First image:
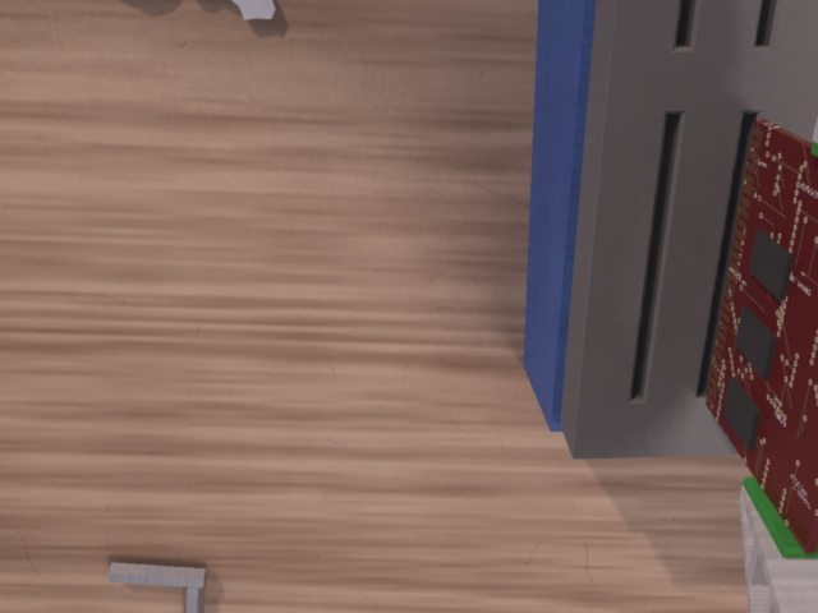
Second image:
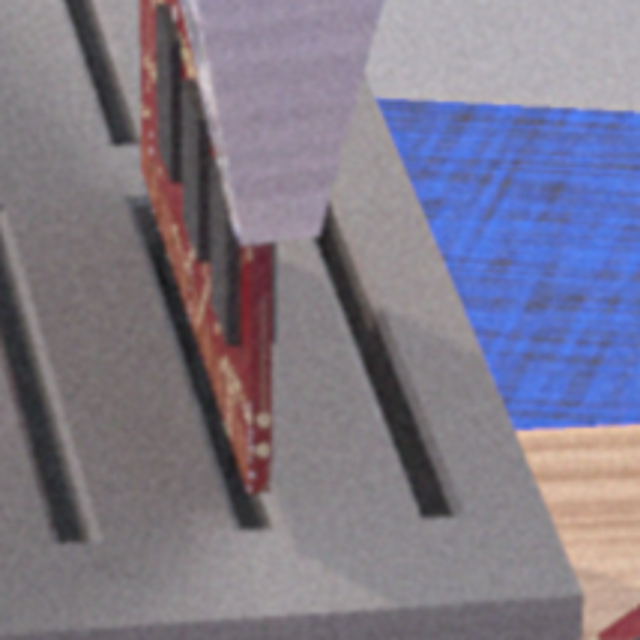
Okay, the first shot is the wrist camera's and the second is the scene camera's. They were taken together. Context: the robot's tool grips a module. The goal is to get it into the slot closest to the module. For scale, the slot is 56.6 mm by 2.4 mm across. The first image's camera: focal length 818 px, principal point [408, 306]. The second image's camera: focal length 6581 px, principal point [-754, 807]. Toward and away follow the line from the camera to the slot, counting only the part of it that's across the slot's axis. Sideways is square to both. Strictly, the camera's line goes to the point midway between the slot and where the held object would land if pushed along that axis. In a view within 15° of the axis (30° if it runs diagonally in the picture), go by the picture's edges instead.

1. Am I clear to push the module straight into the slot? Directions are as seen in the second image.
Yes. It's lined up and straight, so guide it straight in.
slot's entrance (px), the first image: [725, 267]
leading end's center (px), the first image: [732, 272]
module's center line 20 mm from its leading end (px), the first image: [780, 320]
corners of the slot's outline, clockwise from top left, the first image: [745, 114], [758, 113], [709, 398], [697, 399]
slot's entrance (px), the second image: [199, 354]
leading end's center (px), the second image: [202, 325]
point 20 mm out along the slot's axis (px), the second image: [202, 114]
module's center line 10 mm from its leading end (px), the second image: [202, 207]
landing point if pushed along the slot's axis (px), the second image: [202, 354]
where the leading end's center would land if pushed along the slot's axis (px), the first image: [727, 267]
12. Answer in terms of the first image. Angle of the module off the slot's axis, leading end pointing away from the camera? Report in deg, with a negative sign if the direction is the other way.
0
